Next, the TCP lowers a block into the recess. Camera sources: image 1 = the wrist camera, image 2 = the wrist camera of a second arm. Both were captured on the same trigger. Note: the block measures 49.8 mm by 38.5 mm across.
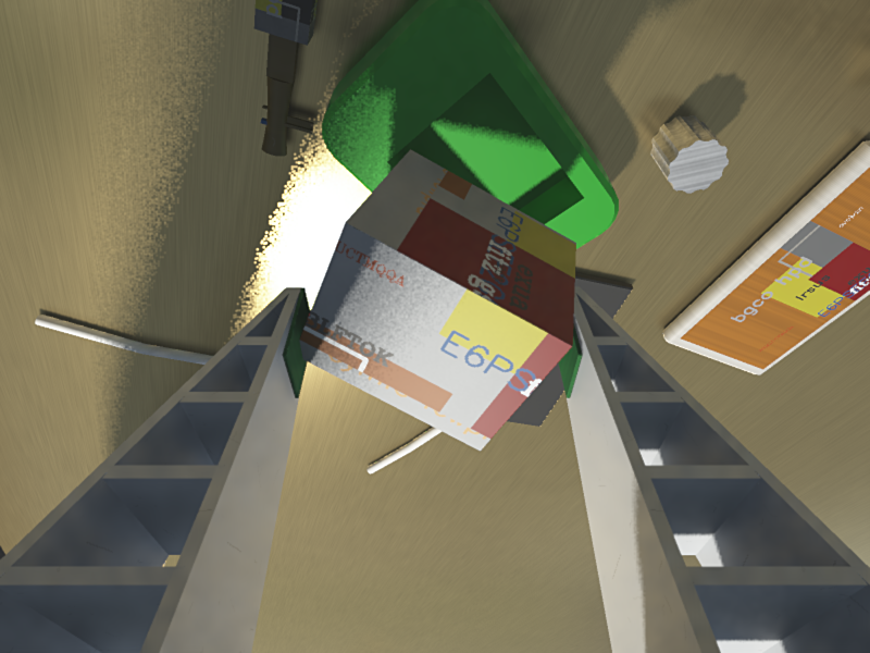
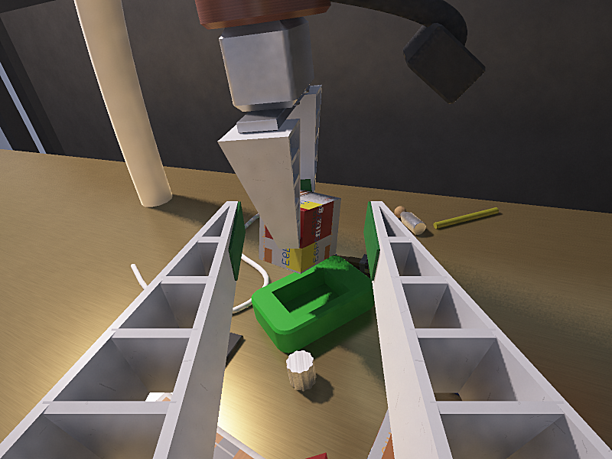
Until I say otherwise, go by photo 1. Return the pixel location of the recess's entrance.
[488, 180]
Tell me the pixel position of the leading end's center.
[461, 252]
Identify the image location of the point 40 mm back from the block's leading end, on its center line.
[427, 334]
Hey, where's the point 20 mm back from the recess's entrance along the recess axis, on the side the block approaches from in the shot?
[493, 215]
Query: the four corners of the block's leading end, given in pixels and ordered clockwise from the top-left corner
[410, 149], [576, 242], [504, 338], [361, 261]
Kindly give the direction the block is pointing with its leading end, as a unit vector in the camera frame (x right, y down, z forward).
[0.23, -0.57, 0.79]
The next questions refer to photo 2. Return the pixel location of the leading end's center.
[298, 256]
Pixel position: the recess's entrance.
[310, 291]
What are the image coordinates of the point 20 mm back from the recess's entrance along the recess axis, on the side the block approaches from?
[307, 271]
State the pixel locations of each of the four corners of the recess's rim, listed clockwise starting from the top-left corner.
[271, 292], [323, 267], [350, 290], [295, 319]
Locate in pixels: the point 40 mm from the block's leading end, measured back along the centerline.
[301, 207]
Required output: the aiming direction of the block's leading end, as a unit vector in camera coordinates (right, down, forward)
[-0.06, 0.94, 0.33]
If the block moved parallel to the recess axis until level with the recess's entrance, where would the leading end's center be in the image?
[303, 283]
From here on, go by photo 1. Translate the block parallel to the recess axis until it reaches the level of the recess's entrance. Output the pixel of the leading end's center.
[458, 201]
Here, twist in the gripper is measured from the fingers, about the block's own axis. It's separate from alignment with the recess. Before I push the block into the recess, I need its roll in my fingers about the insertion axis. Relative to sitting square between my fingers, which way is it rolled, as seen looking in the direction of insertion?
Clockwise
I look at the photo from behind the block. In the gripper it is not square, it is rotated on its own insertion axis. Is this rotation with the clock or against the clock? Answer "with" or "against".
with
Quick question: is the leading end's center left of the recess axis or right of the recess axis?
Left
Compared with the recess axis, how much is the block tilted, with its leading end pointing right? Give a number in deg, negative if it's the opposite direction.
12
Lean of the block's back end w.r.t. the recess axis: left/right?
Left
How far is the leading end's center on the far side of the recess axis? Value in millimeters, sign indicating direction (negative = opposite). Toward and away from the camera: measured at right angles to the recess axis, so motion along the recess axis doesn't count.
6.1
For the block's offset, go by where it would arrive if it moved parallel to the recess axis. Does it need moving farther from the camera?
No.
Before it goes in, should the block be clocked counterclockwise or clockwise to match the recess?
clockwise
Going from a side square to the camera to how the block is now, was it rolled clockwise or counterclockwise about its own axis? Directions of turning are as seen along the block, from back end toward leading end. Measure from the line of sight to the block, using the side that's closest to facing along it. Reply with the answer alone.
Clockwise
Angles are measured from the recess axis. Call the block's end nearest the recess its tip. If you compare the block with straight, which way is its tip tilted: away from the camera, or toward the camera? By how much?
Away from the camera, 10 degrees
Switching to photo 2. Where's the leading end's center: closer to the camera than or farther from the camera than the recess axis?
Farther
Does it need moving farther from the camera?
No.
